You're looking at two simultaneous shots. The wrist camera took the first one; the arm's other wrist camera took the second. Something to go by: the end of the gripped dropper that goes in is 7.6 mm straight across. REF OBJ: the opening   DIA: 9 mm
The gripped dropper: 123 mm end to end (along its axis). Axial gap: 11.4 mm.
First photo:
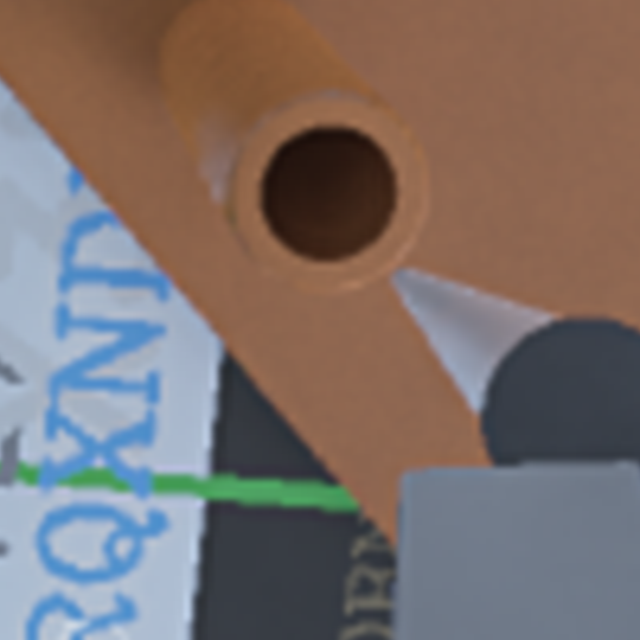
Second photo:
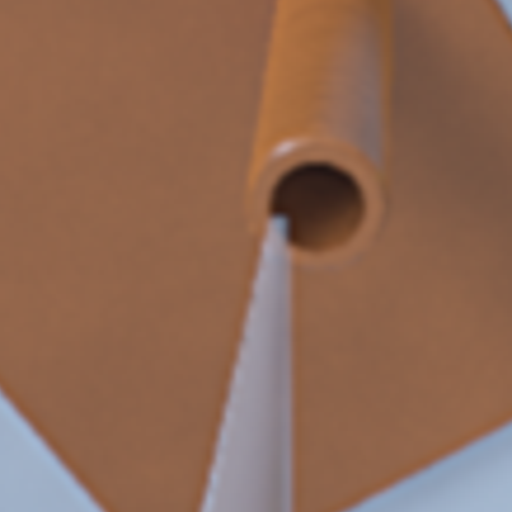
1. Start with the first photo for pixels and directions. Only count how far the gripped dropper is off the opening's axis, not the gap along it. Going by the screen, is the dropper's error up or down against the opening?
The error is down on the screen.
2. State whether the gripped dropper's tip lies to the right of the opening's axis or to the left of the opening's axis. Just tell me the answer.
Right
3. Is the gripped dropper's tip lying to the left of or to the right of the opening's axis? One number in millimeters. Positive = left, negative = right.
-3
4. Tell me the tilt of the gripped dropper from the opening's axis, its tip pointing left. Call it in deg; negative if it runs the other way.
0
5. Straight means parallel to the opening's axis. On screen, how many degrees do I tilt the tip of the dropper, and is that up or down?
5°, up
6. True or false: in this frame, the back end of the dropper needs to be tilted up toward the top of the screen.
False
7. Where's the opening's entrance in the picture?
(328, 193)
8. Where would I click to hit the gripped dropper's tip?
(404, 279)
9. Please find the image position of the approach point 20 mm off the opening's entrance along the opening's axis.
(373, 255)
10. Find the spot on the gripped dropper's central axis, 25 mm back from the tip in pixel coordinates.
(473, 333)
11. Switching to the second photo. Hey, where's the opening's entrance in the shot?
(317, 207)
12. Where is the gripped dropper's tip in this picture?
(278, 224)
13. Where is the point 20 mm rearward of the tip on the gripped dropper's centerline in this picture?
(264, 358)
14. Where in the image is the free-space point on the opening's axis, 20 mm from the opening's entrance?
(307, 310)
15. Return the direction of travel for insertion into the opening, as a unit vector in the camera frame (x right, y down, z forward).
[0.08, -0.60, 0.79]
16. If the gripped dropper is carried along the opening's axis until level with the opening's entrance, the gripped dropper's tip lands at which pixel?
(285, 170)
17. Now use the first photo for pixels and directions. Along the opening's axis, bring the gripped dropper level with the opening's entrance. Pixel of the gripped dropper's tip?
(376, 243)
